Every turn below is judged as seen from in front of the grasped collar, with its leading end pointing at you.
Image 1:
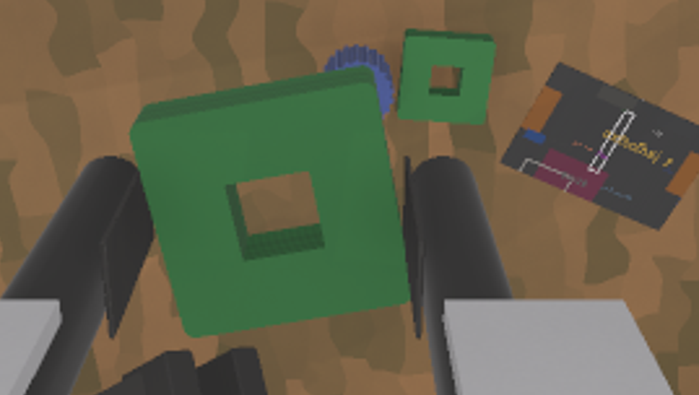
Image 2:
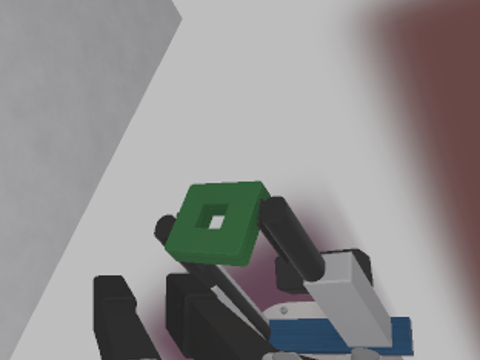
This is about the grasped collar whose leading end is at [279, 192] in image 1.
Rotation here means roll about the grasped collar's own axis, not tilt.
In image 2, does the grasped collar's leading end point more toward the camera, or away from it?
toward
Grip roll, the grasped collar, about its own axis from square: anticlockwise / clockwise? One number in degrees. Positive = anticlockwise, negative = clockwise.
-11
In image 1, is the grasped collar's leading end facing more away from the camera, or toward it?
away
